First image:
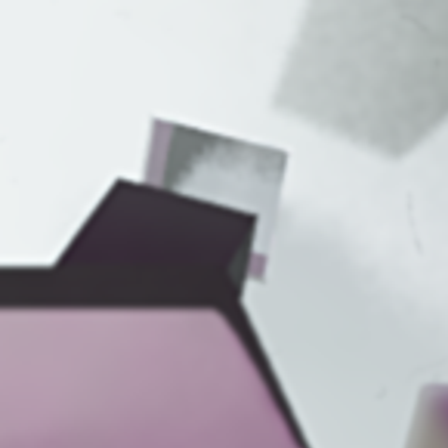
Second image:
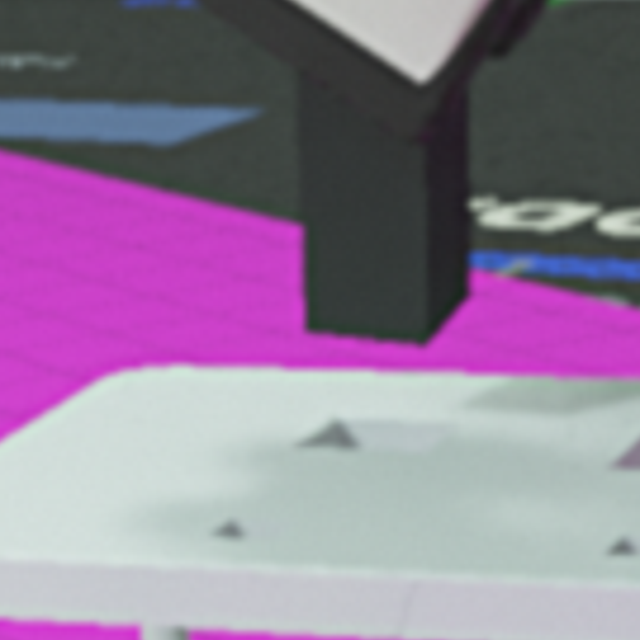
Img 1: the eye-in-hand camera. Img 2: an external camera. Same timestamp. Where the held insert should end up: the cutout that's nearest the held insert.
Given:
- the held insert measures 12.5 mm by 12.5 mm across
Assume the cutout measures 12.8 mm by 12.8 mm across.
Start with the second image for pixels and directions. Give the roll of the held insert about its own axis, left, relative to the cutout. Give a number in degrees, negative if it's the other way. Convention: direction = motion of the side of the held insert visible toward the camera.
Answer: +2

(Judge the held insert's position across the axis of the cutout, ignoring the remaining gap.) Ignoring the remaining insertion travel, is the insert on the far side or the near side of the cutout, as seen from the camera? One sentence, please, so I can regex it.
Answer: It is on the near side.

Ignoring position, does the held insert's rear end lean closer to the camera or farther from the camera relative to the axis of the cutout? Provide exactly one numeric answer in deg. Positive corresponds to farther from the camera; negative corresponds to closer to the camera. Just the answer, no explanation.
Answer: -11

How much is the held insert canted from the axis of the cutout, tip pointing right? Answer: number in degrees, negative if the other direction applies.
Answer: -1

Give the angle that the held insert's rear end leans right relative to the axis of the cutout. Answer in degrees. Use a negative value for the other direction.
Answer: +1
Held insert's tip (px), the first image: (178, 253)
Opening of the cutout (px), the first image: (207, 198)
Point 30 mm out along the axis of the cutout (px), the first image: (80, 302)
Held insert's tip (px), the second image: (388, 317)
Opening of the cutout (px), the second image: (380, 431)
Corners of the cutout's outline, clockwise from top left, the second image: (295, 445), (338, 414), (464, 418), (423, 450)
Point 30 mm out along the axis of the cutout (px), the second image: (368, 127)
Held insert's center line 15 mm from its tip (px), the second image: (384, 171)
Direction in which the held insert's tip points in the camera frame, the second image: [0.09, 0.87, 0.48]
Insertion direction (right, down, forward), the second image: [0.08, 0.95, 0.31]
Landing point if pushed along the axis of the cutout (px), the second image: (392, 435)
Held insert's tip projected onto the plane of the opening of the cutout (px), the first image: (222, 215)
